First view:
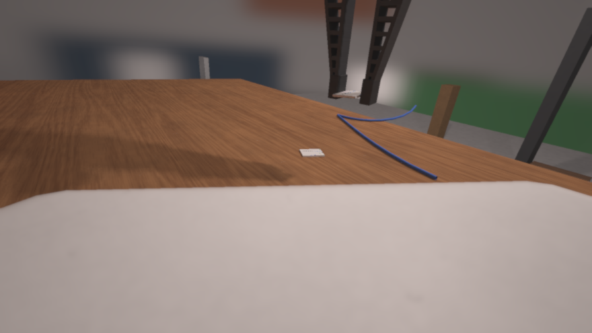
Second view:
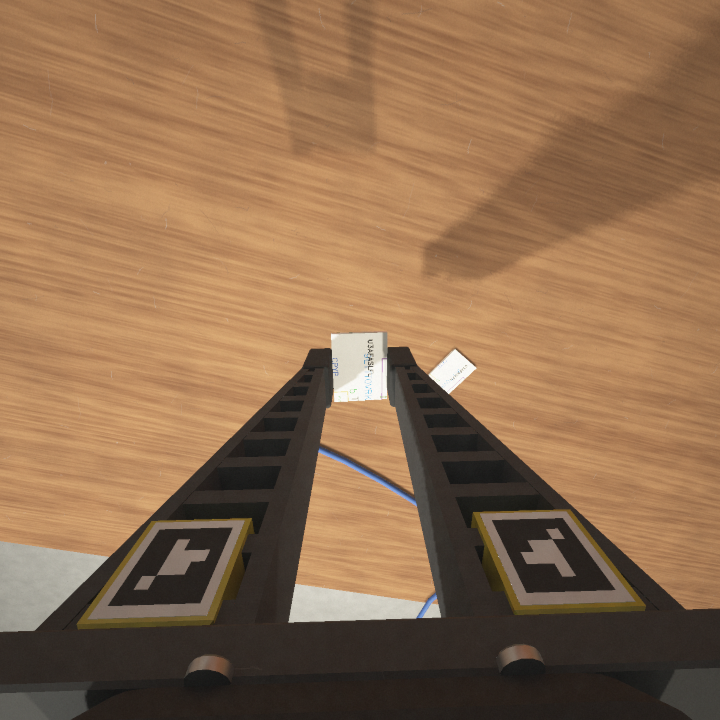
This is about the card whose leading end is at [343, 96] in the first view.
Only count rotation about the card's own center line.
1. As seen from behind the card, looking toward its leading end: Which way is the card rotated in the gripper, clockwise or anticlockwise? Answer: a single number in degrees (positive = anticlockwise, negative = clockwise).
-4

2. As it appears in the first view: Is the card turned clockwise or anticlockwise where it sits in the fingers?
Anticlockwise
